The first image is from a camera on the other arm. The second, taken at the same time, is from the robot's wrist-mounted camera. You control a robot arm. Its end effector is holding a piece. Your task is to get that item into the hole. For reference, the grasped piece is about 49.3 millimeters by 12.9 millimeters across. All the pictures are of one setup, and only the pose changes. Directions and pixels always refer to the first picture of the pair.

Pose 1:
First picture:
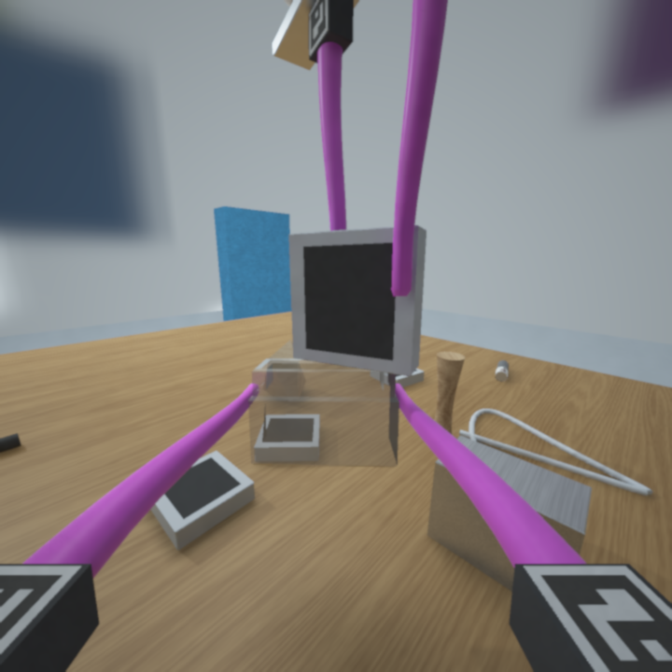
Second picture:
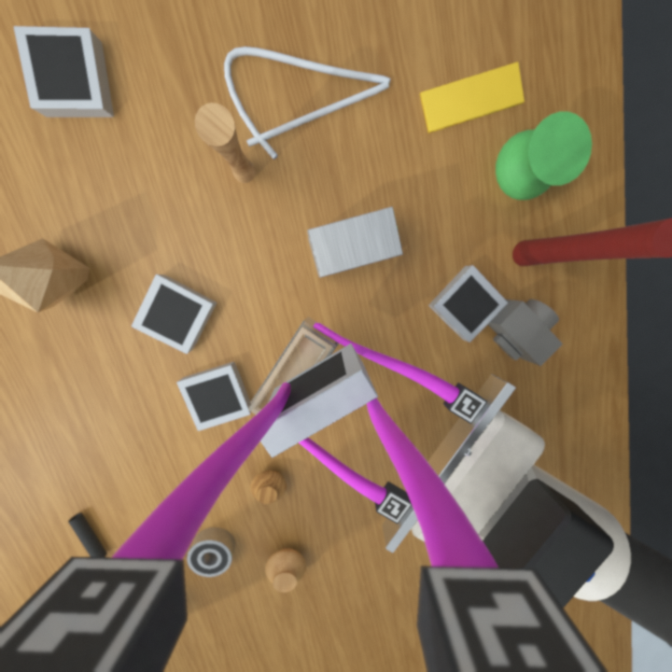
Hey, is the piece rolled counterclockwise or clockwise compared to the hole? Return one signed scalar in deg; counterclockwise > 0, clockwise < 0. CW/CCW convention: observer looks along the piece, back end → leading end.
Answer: -26
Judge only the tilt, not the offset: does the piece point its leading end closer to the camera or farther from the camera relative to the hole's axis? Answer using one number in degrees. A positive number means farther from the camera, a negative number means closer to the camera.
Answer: 4
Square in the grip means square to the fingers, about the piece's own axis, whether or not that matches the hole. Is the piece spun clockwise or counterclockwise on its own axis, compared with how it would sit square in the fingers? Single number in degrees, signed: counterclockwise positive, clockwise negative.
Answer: 32

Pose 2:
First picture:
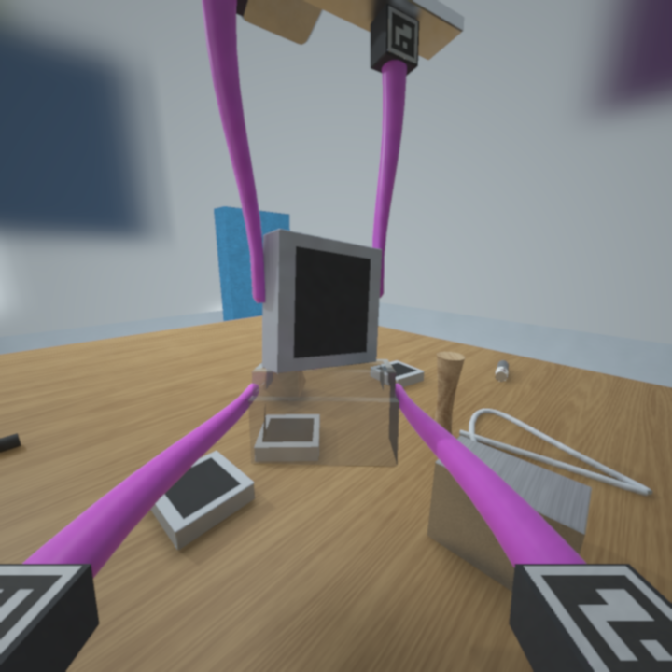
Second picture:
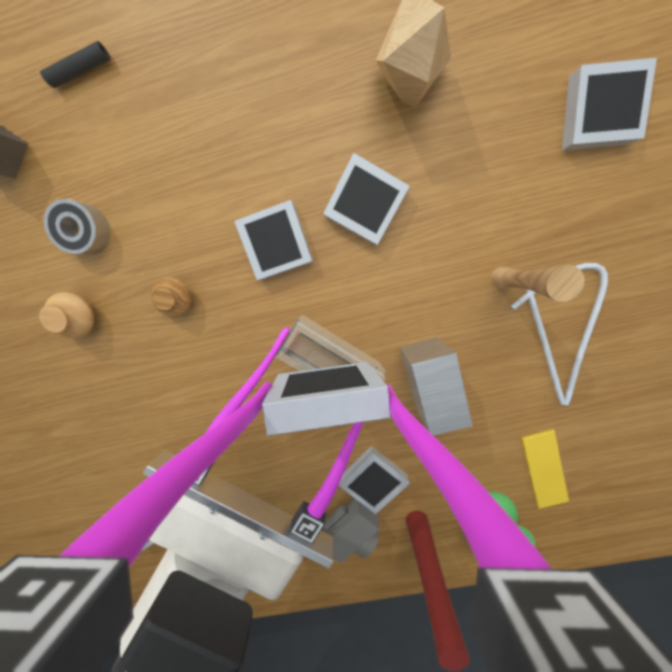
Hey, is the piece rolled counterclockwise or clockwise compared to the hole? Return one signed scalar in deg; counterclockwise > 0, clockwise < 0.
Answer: 39
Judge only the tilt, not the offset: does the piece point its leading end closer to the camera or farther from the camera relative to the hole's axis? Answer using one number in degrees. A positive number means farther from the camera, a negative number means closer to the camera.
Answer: -3
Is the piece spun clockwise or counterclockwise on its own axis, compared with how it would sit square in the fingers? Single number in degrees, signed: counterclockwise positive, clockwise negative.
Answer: 8

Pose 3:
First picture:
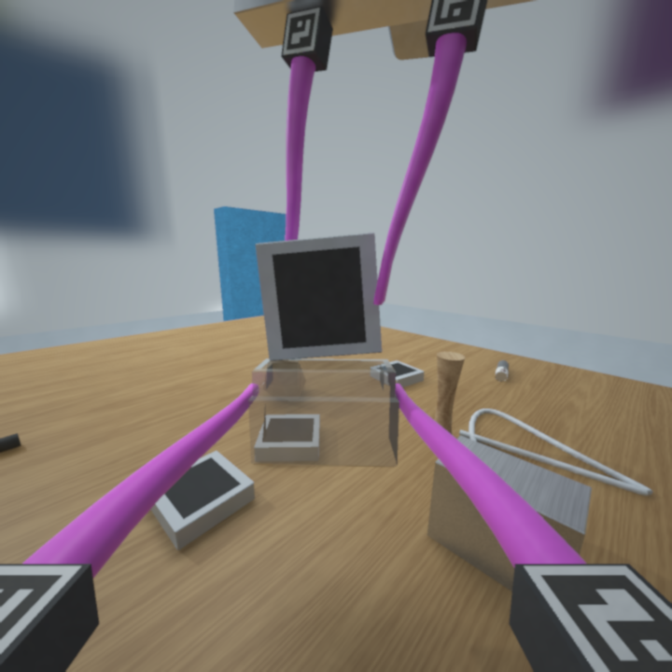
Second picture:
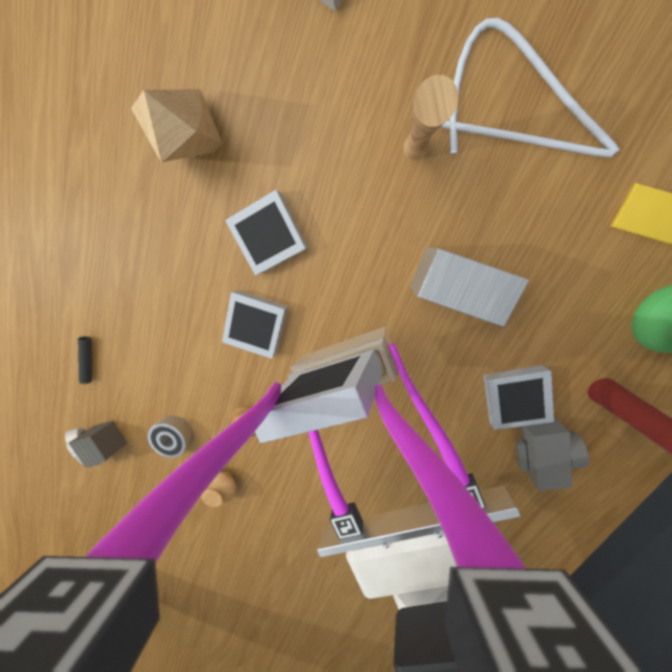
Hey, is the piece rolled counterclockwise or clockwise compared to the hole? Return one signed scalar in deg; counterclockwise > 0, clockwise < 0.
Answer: 0
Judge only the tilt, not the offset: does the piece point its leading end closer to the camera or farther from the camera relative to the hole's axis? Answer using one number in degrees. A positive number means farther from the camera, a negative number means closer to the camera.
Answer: 0
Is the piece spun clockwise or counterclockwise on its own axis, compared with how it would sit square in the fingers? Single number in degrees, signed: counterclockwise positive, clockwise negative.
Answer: 23

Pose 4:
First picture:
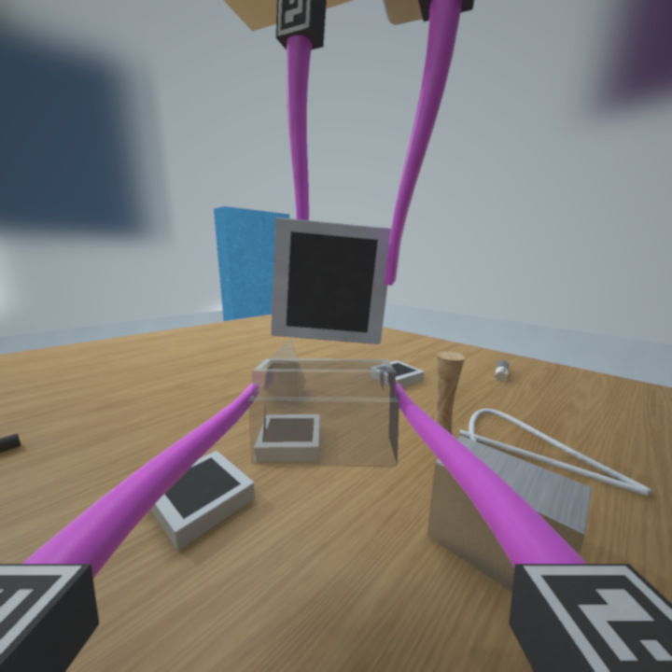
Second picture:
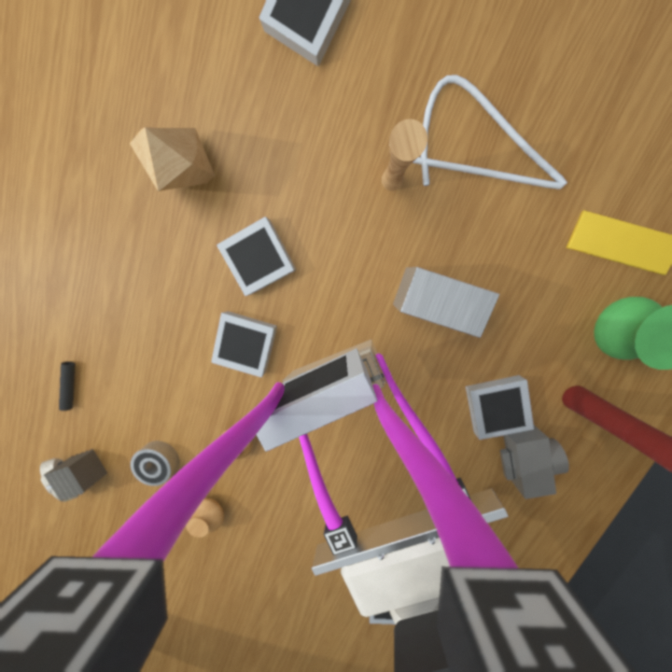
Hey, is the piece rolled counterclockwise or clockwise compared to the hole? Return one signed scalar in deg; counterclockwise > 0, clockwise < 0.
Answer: 3
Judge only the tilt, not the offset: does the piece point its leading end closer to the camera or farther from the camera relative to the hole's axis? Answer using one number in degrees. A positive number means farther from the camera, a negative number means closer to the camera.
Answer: 4
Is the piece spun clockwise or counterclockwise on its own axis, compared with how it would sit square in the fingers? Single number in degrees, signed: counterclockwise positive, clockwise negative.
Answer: 27

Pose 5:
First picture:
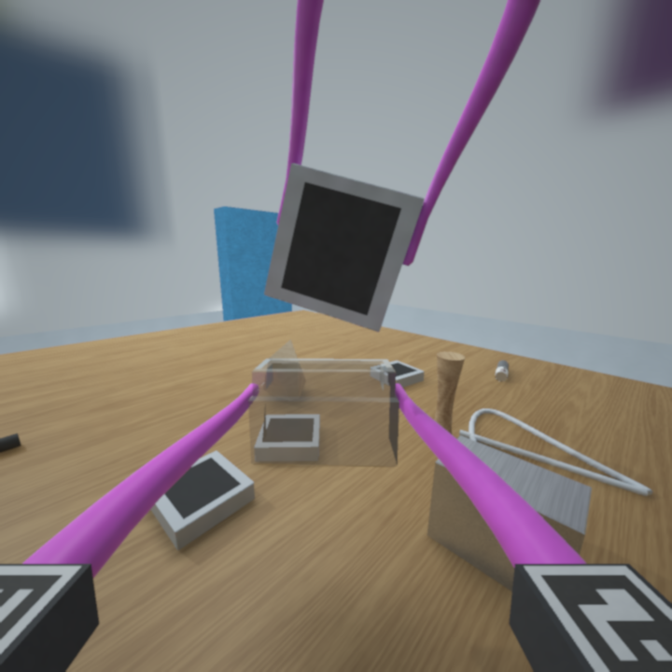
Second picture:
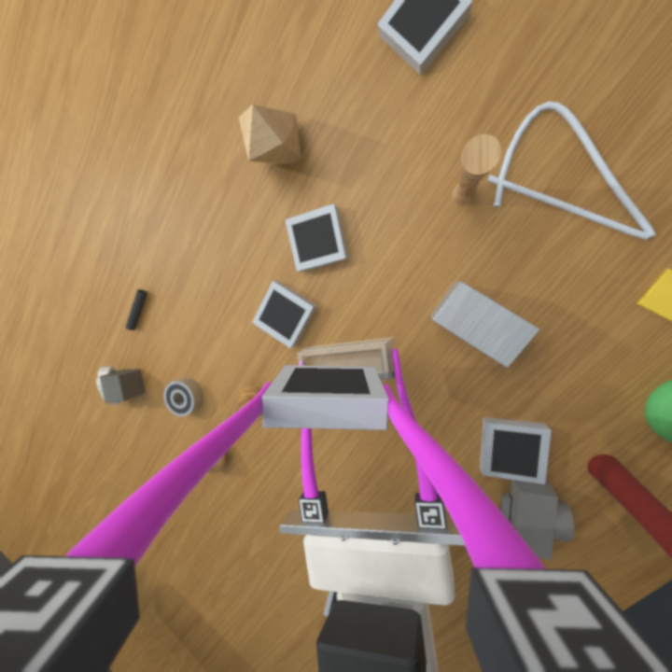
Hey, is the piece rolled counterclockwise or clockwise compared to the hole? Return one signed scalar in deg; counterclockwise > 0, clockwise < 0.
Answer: -9
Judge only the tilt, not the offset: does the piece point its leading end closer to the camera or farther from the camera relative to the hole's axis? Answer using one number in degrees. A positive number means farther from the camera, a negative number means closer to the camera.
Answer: 9
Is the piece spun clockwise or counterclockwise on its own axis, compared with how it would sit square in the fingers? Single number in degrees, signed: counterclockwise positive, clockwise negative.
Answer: 0
